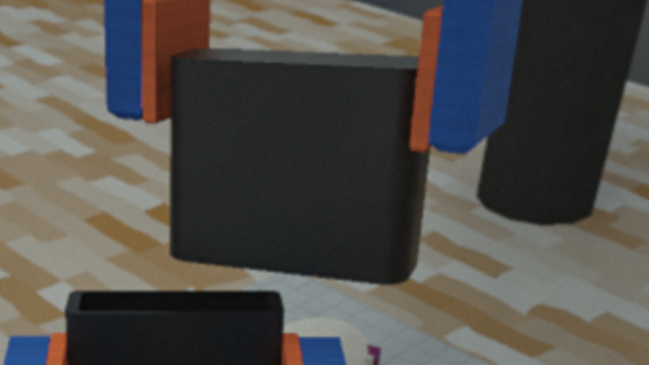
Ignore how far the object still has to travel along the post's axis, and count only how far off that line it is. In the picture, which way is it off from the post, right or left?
right

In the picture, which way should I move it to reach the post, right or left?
left

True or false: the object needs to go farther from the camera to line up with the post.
False
